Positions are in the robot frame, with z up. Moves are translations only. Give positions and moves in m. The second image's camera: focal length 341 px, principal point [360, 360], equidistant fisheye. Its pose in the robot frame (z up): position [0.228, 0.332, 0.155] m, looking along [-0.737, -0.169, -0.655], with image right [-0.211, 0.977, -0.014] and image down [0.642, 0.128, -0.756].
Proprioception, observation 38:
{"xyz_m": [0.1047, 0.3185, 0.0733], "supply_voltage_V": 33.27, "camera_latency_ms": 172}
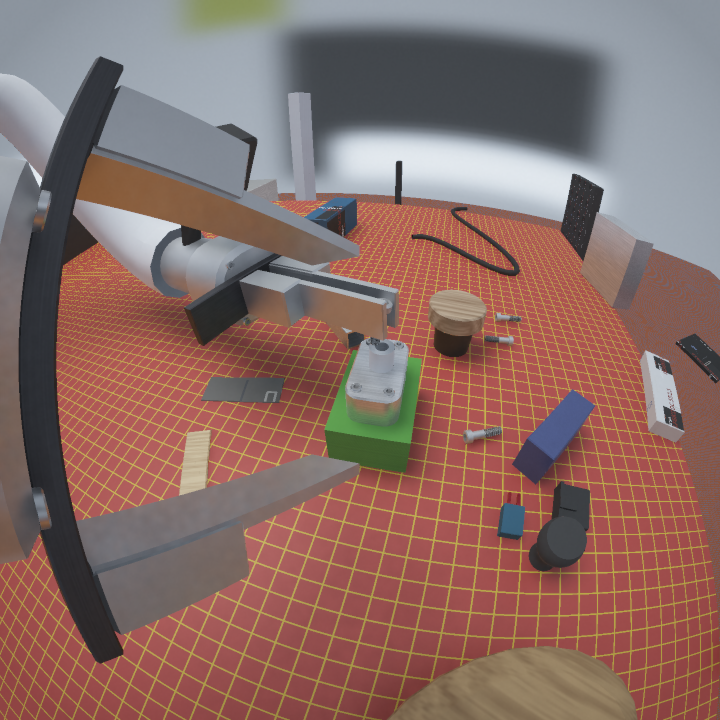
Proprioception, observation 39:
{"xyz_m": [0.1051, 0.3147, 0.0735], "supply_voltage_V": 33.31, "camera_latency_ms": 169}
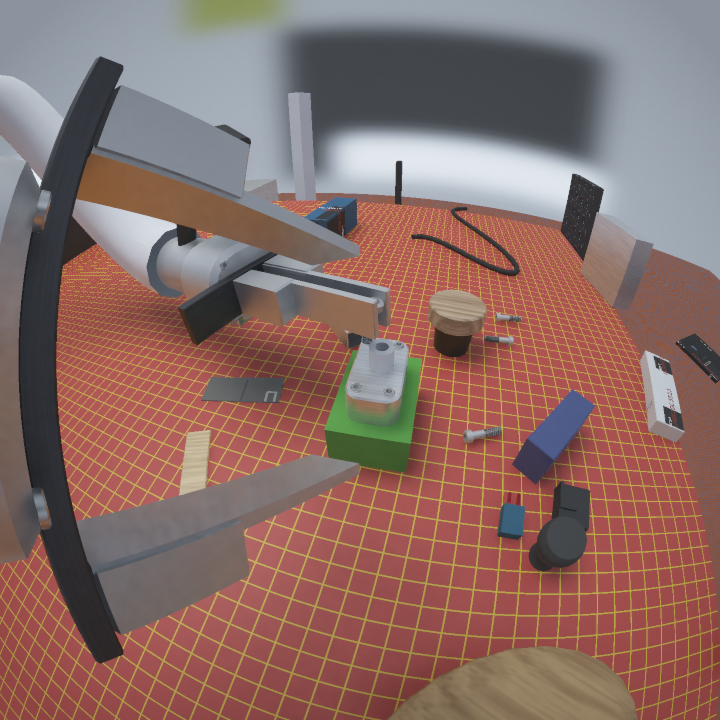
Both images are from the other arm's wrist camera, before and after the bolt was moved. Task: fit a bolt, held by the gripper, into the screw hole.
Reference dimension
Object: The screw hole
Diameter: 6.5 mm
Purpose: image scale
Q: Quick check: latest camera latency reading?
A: 169 ms
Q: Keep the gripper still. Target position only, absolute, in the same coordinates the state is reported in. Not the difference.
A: [0.1051, 0.3147, 0.0735]
